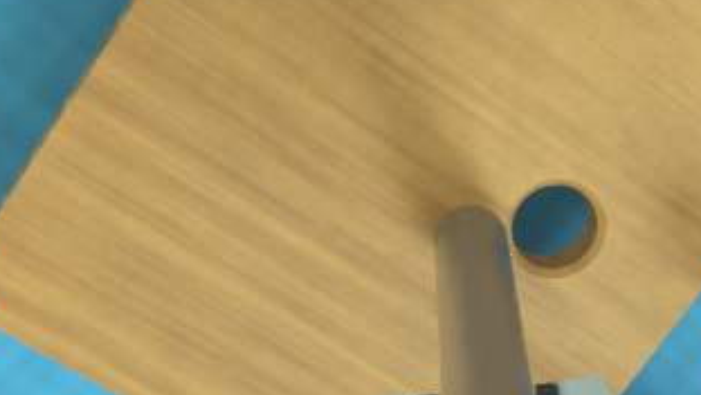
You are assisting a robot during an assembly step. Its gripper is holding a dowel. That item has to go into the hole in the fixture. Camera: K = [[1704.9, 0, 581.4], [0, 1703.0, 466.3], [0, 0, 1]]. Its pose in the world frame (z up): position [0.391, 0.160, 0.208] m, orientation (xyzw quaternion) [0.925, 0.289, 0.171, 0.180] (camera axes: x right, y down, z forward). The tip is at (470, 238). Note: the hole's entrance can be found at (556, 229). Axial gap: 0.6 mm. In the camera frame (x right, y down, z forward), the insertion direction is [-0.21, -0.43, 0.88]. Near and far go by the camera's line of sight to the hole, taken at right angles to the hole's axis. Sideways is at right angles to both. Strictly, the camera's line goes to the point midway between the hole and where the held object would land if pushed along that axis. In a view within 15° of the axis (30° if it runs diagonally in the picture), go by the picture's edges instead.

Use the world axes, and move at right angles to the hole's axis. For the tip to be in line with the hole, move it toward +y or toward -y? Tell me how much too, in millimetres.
6 mm +y
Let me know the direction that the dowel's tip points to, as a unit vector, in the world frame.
[0.09, 0.08, -0.99]
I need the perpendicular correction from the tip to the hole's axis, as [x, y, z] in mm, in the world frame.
[7.9, 6.3, 0.0]
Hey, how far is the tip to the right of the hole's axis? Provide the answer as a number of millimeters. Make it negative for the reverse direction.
-9
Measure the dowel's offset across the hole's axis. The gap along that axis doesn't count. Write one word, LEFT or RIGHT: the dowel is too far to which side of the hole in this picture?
LEFT
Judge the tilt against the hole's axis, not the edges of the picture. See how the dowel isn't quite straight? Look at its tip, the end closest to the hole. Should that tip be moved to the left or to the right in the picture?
Left
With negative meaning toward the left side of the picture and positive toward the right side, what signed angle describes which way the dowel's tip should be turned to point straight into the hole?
-6°
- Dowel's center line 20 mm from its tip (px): (477, 300)
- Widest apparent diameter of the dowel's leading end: 60 px
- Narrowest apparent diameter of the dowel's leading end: 56 px
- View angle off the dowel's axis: 19°
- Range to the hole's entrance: 20.0 cm
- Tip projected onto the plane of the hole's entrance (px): (469, 237)
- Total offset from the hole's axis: 10 mm
